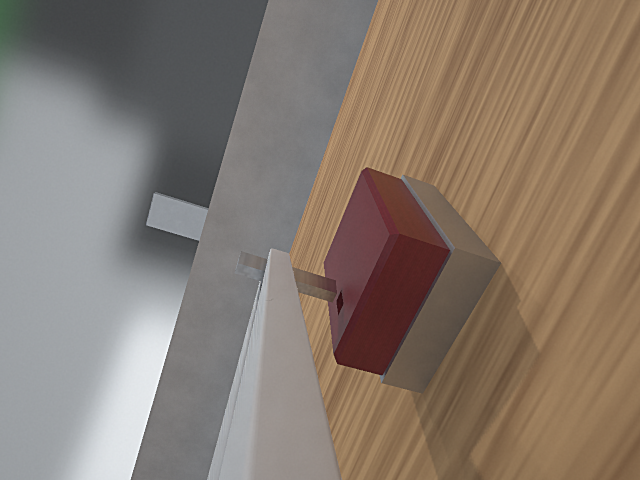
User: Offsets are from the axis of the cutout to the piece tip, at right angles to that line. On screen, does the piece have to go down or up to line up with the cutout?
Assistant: Down

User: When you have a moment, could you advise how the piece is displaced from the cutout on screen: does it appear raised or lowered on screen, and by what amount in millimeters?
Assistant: Raised, 3 mm

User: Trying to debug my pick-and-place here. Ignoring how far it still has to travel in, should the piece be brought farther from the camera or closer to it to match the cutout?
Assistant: Closer
